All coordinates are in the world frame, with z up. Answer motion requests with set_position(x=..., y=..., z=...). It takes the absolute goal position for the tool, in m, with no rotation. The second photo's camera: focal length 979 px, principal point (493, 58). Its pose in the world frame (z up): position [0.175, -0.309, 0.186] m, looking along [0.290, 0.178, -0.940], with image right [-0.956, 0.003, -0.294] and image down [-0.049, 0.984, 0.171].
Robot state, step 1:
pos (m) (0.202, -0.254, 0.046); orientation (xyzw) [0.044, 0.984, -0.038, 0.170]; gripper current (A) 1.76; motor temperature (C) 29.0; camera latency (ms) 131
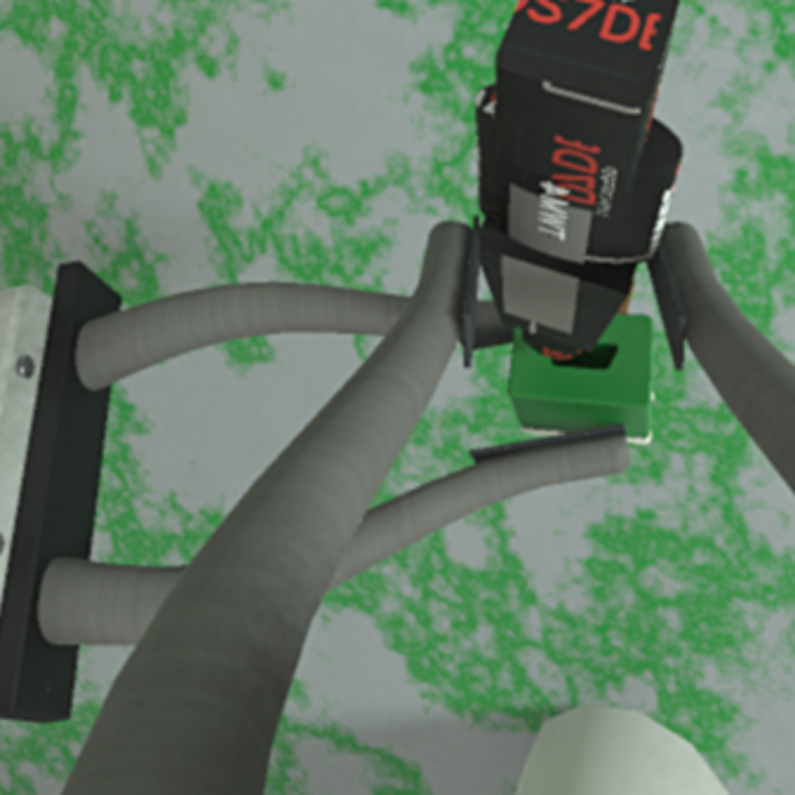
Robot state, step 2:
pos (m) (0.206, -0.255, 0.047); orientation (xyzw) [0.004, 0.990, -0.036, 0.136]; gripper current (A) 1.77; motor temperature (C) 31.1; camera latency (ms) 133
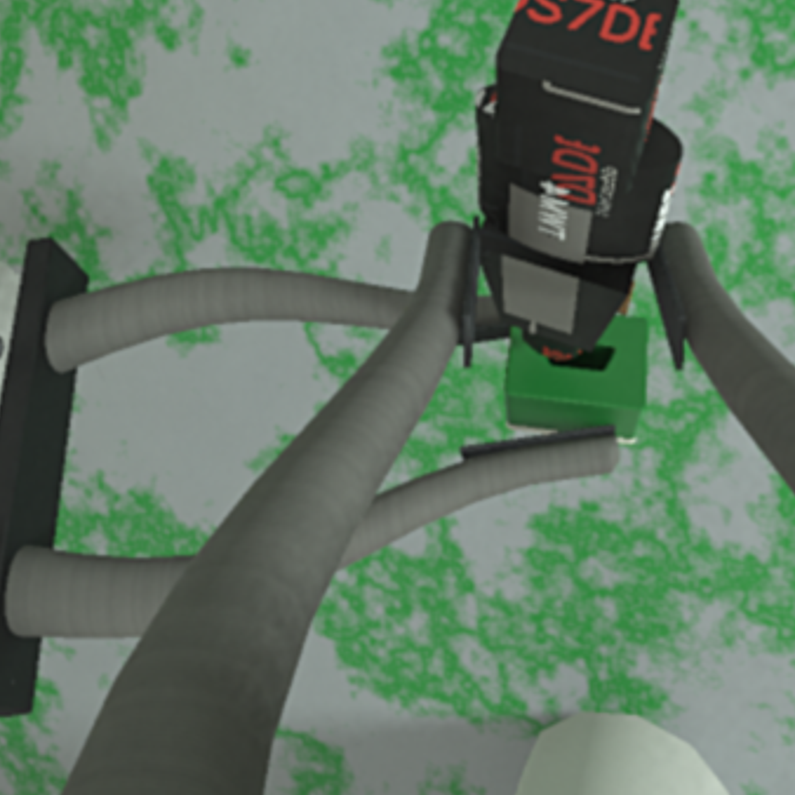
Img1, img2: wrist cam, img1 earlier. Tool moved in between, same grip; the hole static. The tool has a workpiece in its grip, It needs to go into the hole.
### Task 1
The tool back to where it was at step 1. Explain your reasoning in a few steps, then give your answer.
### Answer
Now at (0.206, -0.255, 0.047)
Move by (-0.004, 0.001, -0.001)
x: 0.206 - 0.004 = 0.202
y: -0.255 + 0.001 = -0.254
z: 0.047 - 0.001 = 0.046
Answer: set_position(x=0.202, y=-0.254, z=0.046)
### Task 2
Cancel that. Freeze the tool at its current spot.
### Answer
set_position(x=0.206, y=-0.255, z=0.047)
